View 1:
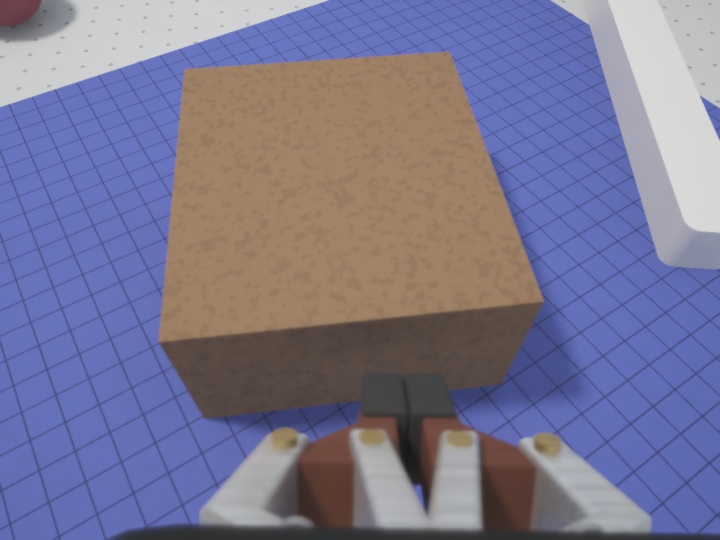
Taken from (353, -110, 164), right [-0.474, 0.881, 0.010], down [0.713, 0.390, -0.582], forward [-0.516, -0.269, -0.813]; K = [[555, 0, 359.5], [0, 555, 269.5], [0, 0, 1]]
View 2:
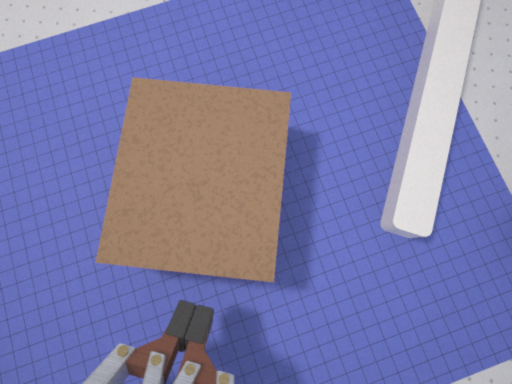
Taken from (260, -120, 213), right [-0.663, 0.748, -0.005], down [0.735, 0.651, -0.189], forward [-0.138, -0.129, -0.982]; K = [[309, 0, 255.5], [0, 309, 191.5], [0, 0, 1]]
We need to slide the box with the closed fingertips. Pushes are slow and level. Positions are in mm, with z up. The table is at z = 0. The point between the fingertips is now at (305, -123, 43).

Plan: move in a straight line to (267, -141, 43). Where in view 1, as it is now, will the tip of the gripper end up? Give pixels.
(404, 259)

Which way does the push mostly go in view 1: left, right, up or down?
up

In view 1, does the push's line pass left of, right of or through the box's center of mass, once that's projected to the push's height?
Right of it

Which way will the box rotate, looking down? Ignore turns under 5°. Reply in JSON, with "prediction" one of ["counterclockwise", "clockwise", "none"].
{"prediction": "counterclockwise"}

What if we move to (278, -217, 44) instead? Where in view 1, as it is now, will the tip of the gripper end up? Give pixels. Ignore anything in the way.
(158, 185)

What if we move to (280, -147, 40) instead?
(361, 288)
